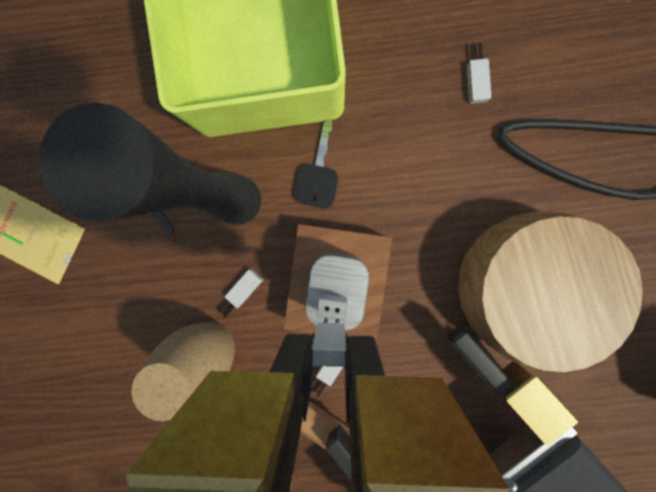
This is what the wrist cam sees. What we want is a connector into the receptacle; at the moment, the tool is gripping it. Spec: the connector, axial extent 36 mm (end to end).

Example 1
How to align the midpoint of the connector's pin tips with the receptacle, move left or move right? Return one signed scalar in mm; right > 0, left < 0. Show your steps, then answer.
Tip at (331, 320), receptacle at (331, 309)
Gap along the axis ≈ 12.9 mm
Pushed straight in, it lands at (332, 312)
Its miss has a component of 0.7 px right
Scale that way ≈ 2.05 px/mm
Offset = 0.7 / 2.05 = 0.3 mm
So: -0.3
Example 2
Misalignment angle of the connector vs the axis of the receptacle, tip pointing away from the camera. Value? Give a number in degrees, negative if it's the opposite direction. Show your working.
Tip at (331, 320)
30 mm back along its center line: (329, 350)
If it were straight, that would be at (329, 345)
The difference has a component of 4.4 px away from the camera
At about 2.82 px/mm, that's 4.4 / 2.82 = 1.6 mm
Its back end leans asin(1.6 / 30) = 3° that way, so its tip points toward the camera
So: -3
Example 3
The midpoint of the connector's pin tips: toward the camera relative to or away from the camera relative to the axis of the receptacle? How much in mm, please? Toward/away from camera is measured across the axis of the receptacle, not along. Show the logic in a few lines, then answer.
Tip at (331, 320), receptacle at (331, 309)
Gap along the axis ≈ 12.9 mm
Pushed straight in, it lands at (332, 312)
Its miss has a component of 2.4 px away from the camera
Scale that way ≈ 2.03 px/mm
Offset = 2.4 / 2.03 = 1.2 mm
So: away, 1.2 mm
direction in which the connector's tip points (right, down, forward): [0.03, -0.10, 0.99]
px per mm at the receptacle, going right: 2.1
